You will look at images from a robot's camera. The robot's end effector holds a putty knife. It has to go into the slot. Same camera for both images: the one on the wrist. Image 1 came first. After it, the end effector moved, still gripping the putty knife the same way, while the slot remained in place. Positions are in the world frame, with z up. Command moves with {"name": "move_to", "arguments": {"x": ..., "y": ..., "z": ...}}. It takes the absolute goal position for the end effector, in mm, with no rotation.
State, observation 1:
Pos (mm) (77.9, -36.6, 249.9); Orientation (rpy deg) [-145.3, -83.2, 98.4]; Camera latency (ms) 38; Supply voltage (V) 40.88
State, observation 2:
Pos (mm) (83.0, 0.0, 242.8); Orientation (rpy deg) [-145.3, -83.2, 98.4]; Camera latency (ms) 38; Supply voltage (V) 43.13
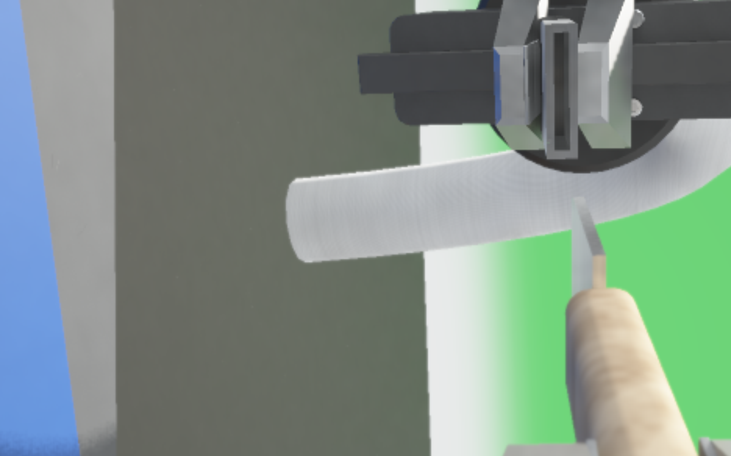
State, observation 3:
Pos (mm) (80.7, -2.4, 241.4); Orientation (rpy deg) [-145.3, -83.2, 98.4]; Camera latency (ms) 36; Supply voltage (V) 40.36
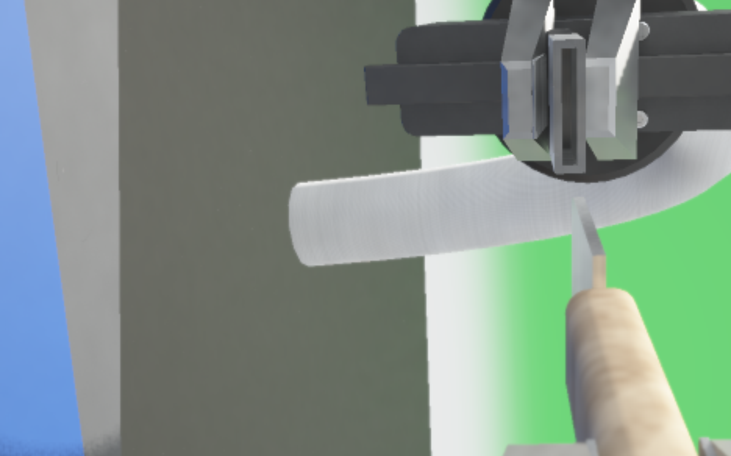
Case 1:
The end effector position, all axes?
(80.7, -2.4, 241.4)

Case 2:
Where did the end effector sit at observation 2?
(83.0, 0.0, 242.8)

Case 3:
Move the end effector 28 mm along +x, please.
{"name": "move_to", "arguments": {"x": 108.7, "y": -2.4, "z": 241.4}}
